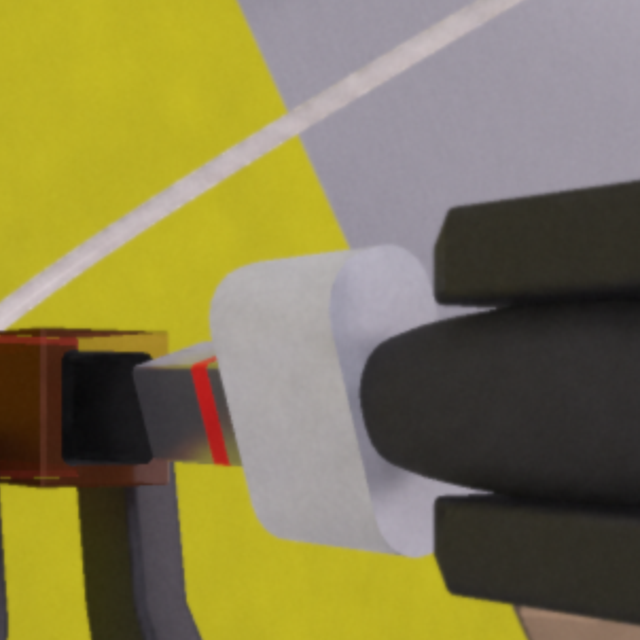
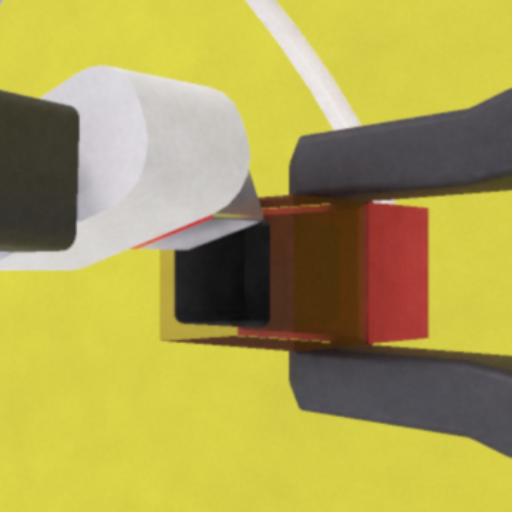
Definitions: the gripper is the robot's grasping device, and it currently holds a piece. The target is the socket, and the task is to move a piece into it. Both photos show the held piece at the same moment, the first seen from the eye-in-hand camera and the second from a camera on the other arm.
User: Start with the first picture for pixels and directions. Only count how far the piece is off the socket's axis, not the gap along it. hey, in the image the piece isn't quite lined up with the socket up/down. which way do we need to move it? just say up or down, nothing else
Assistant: down

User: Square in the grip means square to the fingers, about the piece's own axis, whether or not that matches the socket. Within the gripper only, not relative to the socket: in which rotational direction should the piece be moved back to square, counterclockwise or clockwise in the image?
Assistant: Clockwise

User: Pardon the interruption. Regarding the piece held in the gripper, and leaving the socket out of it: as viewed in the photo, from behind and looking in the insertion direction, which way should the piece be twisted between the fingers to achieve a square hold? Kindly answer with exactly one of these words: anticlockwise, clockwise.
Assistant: clockwise

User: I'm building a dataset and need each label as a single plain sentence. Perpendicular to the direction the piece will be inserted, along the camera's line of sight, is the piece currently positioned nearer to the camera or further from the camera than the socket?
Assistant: It is positioned further from the camera.

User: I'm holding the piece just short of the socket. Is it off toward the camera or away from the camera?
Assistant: It's off away from the camera.

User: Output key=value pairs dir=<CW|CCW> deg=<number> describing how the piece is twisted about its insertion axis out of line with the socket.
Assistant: dir=CCW deg=17

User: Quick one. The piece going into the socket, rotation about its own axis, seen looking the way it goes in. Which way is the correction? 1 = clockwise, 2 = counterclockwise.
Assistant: 1

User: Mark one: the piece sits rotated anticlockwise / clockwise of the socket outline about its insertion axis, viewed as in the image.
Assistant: anticlockwise
